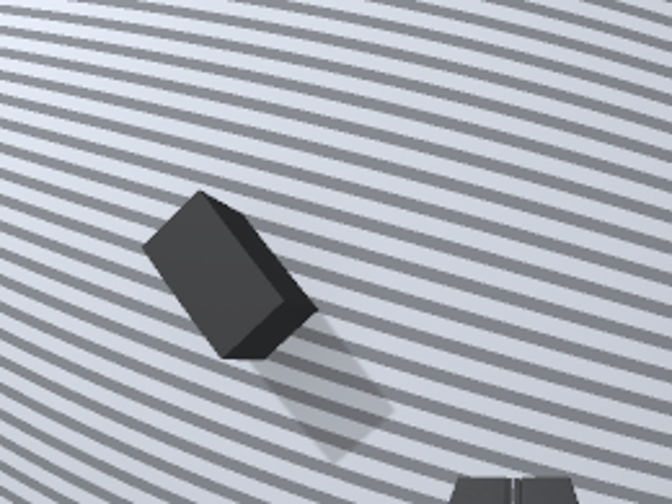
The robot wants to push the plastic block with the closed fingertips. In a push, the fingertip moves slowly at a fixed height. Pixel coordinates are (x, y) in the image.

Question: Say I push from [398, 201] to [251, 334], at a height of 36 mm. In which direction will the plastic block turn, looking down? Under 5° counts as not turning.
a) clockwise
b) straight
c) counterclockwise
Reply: a
